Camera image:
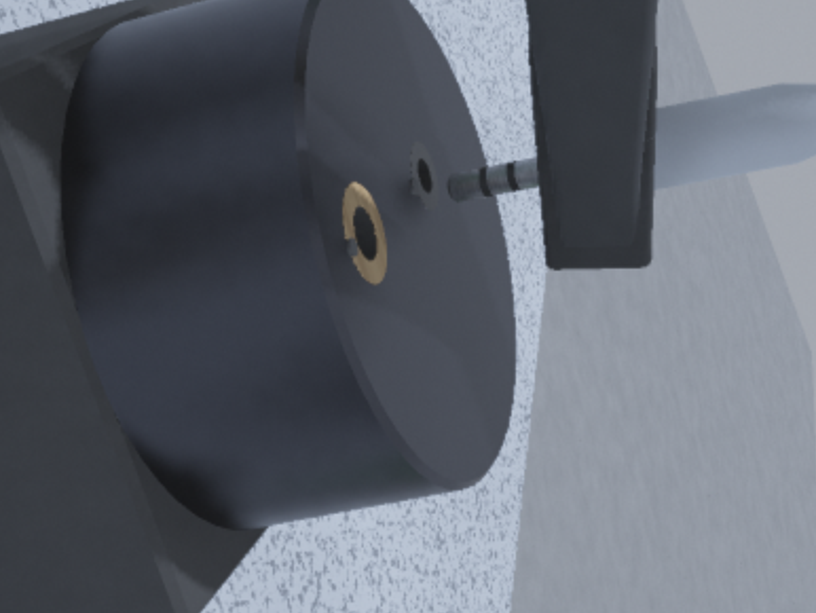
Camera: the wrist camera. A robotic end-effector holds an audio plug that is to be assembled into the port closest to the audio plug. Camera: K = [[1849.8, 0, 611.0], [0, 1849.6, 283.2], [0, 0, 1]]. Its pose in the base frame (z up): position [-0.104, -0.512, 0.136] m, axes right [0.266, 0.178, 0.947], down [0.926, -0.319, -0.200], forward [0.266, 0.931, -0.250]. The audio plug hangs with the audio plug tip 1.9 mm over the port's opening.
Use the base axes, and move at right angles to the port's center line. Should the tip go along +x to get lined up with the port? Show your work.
Move down in the image ≈ -2.2 mm, along [0.98, -0.20, 0.00]
Move farther from the camera ≈ -2.7 mm, along [0.20, 0.98, 0.00]
x: -2.2 × 0.98 + -2.7 × 0.2 = -2.7 mm
=> no
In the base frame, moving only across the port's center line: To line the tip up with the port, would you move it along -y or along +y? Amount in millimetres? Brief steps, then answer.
Move down in the image ≈ -2.2 mm, along [0.98, -0.20, 0.00]
Move farther from the camera ≈ -2.7 mm, along [0.20, 0.98, 0.00]
y: -2.2 × -0.2 + -2.7 × 0.98 = -2.2 mm
=> -y, 2.2 mm
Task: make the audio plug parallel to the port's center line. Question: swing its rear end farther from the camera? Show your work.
Tip at (451, 188)
30 mm back along its center line: (694, 141)
If it were straight, that would be at (694, 132)
The difference has a component of 2.0 px closer to the camera
At about 1.68 px/mm, that's 2.0 / 1.68 = 1.2 mm
Its rear end leans asin(1.2 / 30) = 2° that way, so its tip points farther from the camera
=> yes
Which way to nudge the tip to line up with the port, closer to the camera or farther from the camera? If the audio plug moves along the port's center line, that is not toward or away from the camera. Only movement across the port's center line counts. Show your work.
Tip at (451, 188), port at (424, 175)
Gap along the axis ≈ 1.9 mm
Pushed straight in, it lands at (436, 192)
Its miss has a component of 7.7 px farther from the camera
Scale that way ≈ 2.81 px/mm
Offset = 7.7 / 2.81 = 2.7 mm
=> closer
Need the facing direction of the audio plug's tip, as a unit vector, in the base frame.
[-0.02, 0.04, -1.00]
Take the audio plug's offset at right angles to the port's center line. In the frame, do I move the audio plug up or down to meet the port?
up
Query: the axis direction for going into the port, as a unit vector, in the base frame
[0.00, 0.00, -1.00]
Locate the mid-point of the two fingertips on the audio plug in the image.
(596, 180)
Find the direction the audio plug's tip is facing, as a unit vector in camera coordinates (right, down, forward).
[-0.94, 0.16, 0.28]
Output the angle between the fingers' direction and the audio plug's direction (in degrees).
71°
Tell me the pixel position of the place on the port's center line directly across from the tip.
(439, 172)
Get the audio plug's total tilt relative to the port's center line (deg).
3°
